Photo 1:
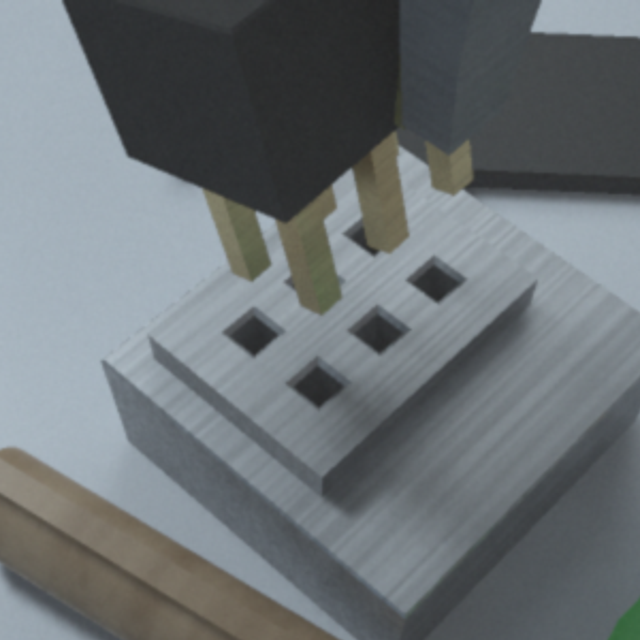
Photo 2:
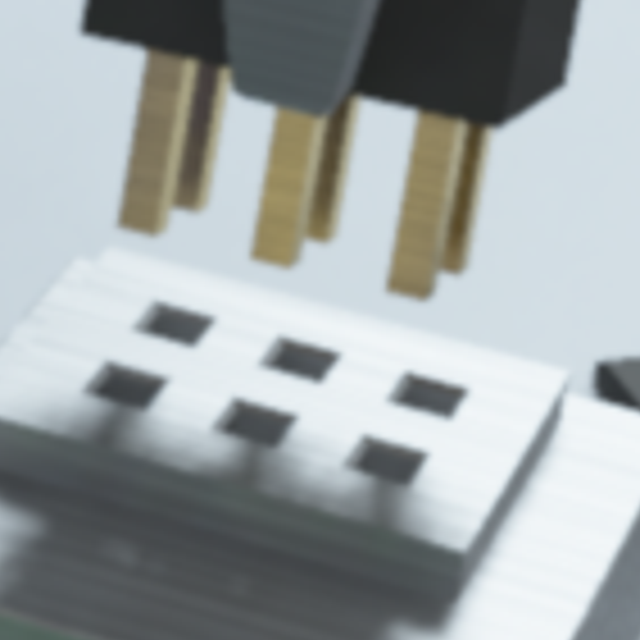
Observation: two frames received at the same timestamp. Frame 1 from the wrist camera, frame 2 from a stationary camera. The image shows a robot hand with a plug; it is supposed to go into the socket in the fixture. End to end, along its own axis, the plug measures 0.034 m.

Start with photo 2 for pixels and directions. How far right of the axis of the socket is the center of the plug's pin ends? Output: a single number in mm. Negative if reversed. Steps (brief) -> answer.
Leading end at (293, 248), socket at (277, 390)
Gap along the axis ≈ 14.4 mm
Pushed straight in, it lands at (275, 392)
Its miss has a component of 2.3 px left
Scale that way ≈ 11.43 px/mm
Offset = 2.3 / 11.43 = 0.2 mm
Answer: -0.2
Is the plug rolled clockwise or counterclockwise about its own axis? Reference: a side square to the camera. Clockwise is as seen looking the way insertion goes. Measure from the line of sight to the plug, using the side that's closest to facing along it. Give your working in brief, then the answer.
Across its leading end, its midline runs from (143, 212) to (447, 285)
Square to the camera, that would run from (136, 220) to (451, 277)
So it's rolled about 14° clockwise
Answer: clockwise
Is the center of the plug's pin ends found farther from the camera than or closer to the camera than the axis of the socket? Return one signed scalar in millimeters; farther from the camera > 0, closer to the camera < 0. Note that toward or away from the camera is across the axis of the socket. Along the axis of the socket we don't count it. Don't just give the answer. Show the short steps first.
Photo 2: leading end at (293, 248), socket at (277, 390)
Photo 1: leading end at (352, 226), socket at (346, 305)
Let g be the gap along the axis, d the offset away from photo 2's camera, and s the offset to the right in photo 2
s ≈ -0.2 mm
In photo 2 it looks 12.1 mm out along the axis: 0.86 g + 0.51 d = 12.1
In photo 1 it looks 0.3 mm across the axis (right is positive): -0.9 d + 0.43 s = 0.3
Solving: g = 14.3 mm, d = -0.4 mm
Answer: -0.4
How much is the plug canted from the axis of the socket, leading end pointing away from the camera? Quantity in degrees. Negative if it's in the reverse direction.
-16
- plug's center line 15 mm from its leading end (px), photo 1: (326, 105)
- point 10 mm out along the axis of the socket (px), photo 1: (348, 250)
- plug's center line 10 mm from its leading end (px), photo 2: (313, 135)
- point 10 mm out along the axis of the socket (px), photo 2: (290, 290)
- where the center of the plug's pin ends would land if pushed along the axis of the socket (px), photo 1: (349, 307)
